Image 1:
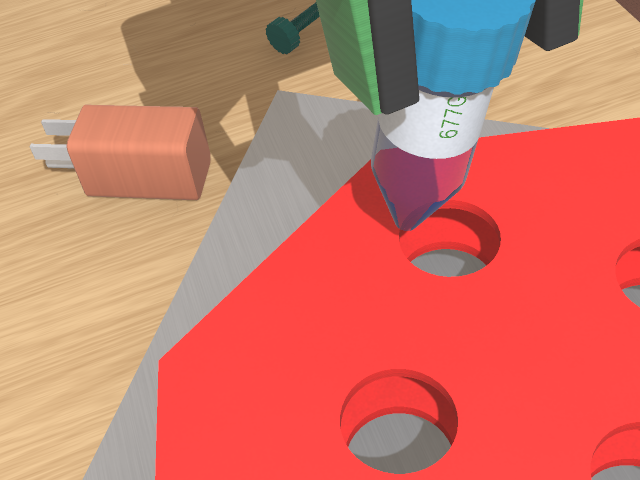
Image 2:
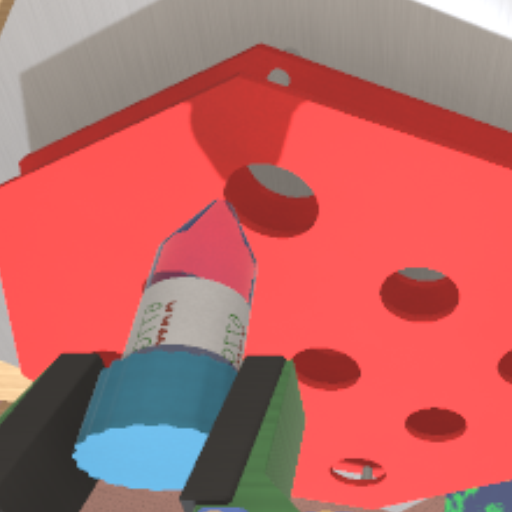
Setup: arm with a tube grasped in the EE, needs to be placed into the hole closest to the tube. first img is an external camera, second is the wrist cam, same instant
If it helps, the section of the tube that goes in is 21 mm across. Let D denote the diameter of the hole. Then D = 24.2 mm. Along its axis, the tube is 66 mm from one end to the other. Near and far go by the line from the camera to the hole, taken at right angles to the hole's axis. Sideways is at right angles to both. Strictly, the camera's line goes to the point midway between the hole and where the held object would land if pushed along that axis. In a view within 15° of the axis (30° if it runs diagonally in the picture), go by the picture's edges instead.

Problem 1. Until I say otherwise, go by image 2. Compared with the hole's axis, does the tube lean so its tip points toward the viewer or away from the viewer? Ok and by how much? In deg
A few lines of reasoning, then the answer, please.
If it were straight, the tube would be seen about 43° from end-on
It's seen about 44° from end-on
Its back end leans 44 - 43 = 1° away from the viewer, so its tip points toward the viewer
Answer: 1 deg toward
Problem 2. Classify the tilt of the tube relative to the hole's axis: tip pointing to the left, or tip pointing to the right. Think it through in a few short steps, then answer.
Tip at (221, 207)
50 mm back along its center line: (179, 382)
If it were straight, that would be at (134, 370)
The difference has a component of 46.0 px to the right
At about 5.81 px/mm, that's 46.0 / 5.81 = 7.9 mm
Its back end leans asin(7.9 / 50) = 9° that way, so its tip points to the left
Answer: Left
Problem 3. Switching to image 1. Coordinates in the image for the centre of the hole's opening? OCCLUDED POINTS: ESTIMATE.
(449, 236)
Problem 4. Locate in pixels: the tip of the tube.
(406, 222)
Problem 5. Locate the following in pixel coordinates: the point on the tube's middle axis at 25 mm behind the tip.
(423, 146)
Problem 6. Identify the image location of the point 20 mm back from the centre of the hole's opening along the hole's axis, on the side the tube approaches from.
(451, 178)
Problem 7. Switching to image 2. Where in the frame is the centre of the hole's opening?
(271, 202)
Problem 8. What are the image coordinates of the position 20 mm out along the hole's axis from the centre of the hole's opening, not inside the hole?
(249, 253)
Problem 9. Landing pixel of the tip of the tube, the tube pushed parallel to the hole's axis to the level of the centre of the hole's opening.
(230, 190)
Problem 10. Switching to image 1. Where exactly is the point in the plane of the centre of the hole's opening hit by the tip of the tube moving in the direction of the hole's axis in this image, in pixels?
(406, 241)
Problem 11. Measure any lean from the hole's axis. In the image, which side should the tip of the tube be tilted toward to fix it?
Right
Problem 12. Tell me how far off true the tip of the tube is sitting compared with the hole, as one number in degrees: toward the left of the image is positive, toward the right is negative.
9°
